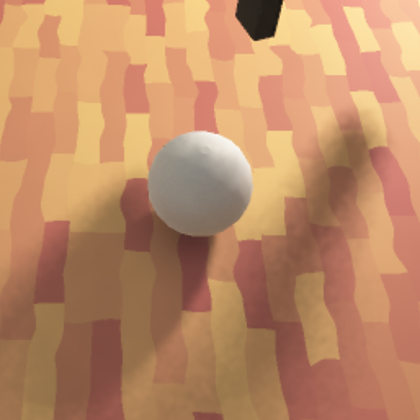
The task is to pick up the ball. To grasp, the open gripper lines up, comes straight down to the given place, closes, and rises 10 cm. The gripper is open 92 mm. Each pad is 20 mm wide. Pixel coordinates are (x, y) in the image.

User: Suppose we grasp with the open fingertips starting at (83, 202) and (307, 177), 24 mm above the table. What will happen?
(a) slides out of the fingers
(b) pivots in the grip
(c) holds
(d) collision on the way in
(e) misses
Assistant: c
